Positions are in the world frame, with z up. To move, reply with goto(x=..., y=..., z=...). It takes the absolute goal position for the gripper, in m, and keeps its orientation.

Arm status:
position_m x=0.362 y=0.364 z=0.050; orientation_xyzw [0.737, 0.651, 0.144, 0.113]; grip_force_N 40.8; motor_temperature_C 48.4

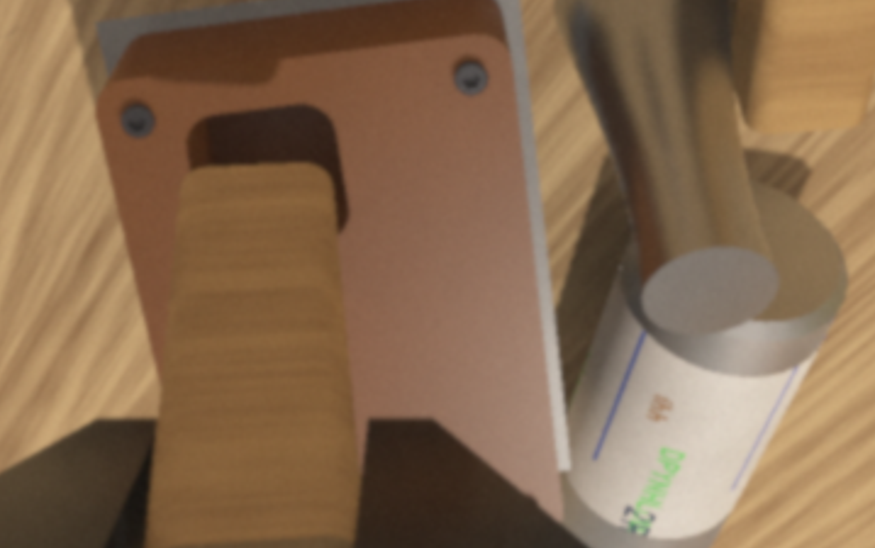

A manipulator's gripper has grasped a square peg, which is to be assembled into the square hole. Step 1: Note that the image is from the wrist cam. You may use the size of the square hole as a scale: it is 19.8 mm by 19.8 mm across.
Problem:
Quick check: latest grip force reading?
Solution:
40.8 N

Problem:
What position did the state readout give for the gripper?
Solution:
x=0.362 y=0.364 z=0.050

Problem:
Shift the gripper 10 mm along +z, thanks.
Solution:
goto(x=0.362, y=0.364, z=0.060)
